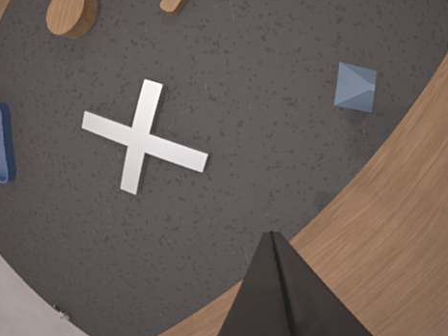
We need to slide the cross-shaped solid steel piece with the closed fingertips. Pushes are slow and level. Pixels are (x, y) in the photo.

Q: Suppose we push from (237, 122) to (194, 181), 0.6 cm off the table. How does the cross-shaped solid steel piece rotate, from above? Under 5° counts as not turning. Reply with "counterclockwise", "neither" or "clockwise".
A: clockwise
